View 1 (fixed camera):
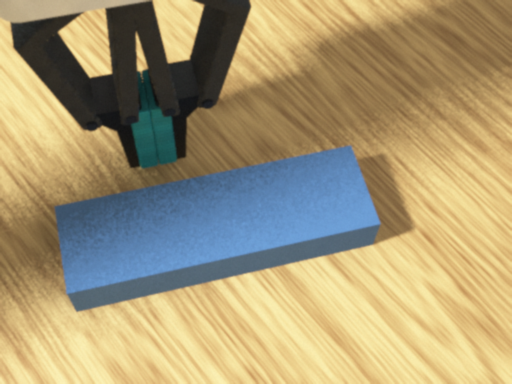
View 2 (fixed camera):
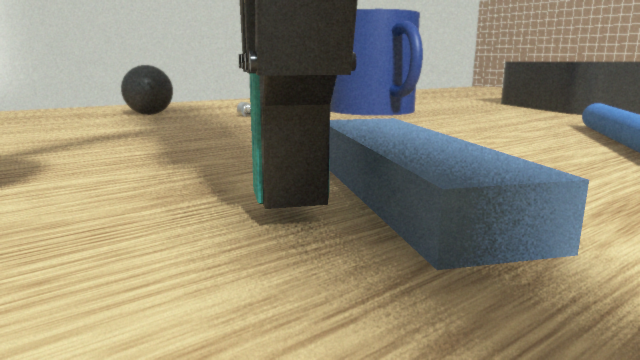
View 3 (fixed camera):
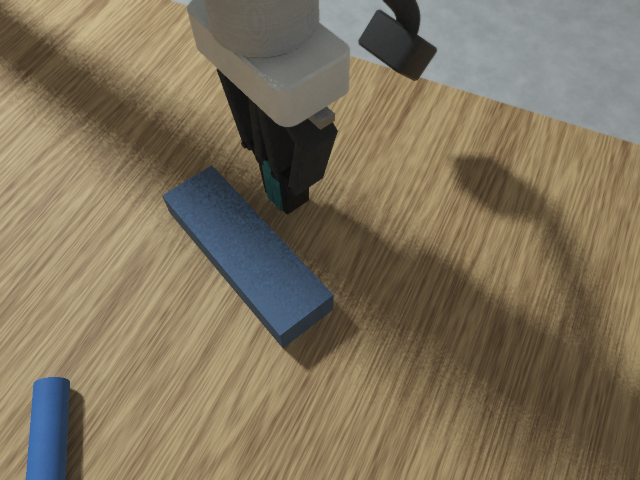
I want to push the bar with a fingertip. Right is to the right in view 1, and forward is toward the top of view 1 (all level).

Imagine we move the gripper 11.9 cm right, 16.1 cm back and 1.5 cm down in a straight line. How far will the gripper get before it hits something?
About 1.8 cm
